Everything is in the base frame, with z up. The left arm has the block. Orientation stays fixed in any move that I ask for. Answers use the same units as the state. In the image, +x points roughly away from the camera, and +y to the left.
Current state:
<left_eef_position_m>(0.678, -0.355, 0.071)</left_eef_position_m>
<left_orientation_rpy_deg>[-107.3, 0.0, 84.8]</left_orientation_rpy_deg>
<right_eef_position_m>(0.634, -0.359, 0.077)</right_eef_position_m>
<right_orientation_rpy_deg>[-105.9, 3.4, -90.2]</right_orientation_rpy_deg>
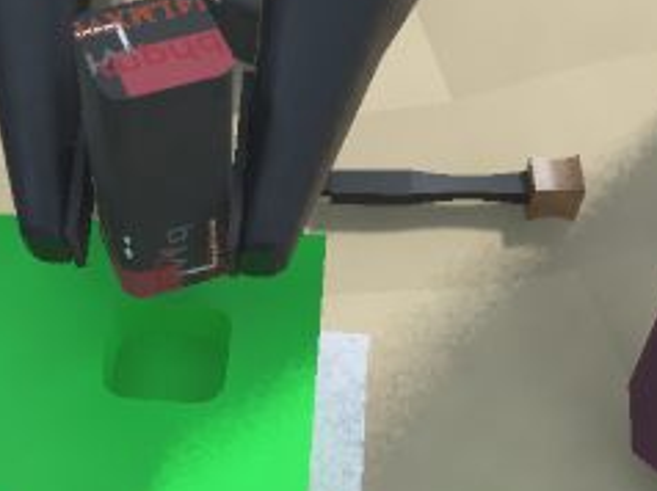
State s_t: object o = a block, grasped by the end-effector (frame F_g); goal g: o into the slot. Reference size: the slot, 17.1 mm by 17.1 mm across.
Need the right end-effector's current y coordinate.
-0.359
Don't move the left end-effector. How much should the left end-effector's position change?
(0.000, 0.000, 0.000)
